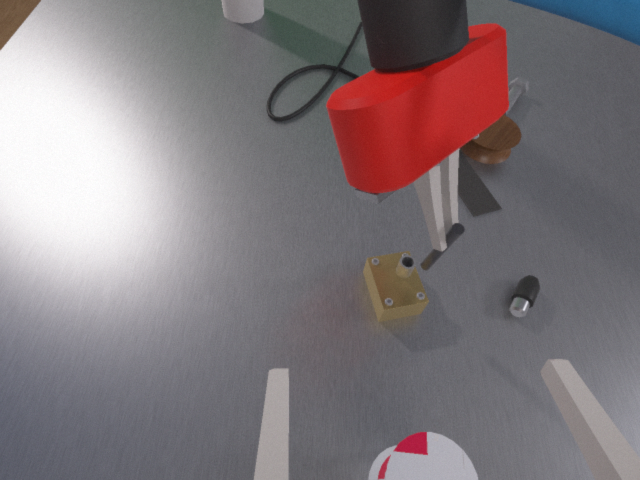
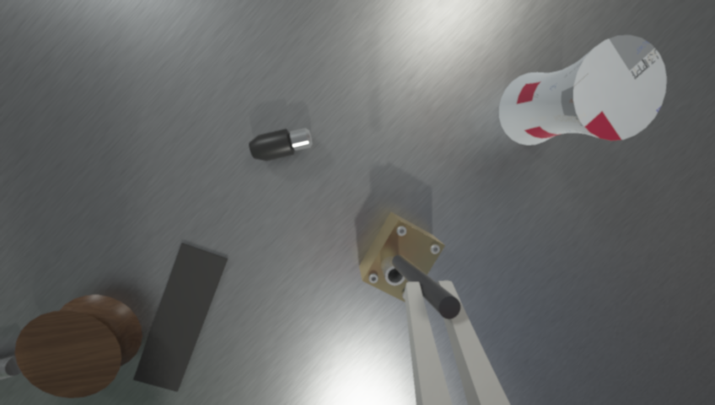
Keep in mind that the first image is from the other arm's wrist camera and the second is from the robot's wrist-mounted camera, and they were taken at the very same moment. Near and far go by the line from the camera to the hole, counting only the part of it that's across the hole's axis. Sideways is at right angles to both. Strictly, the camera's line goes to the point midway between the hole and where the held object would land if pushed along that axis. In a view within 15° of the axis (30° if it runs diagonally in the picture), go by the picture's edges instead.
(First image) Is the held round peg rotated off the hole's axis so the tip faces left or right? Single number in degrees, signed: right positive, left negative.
-6
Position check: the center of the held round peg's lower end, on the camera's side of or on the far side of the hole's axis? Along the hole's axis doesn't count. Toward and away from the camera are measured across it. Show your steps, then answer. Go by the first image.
The first image: tip at (425, 265), hole at (407, 261)
The second image: tip at (398, 261), hole at (395, 275)
Let g be the gap along the axis, d the offset away from the first image's camera, and s the offset to the right in the first image
s ≈ 13.2 mm
In the first image it looks 3.2 mm out along the axis: 0.55 g + 0.83 d - 0.03 s = 3.2
In the second image it looks 5.2 mm across the axis (right is positive): -0.99 d + 0.13 s = 5.2
Solving: g = 11.8 mm, d = -3.5 mm
So: Camera's side
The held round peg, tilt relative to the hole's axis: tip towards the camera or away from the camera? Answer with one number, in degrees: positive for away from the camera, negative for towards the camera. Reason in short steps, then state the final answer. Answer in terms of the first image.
If it were straight, the held round peg would be seen about 34° from end-on
It's seen about 29° from end-on
Its rear end leans 34 - 29 = 5° towards the camera, so its tip points away from the camera
So: 5
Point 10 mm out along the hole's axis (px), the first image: (410, 255)
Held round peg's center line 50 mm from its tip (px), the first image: (451, 236)
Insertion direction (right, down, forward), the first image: [-0.05, 0.54, 0.84]
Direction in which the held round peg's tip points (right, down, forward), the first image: [-0.09, 0.43, 0.90]
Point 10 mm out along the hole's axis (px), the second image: (399, 283)
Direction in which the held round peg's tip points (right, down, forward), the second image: [-0.14, -0.02, 0.99]
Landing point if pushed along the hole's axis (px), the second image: (394, 254)
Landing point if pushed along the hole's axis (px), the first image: (421, 272)
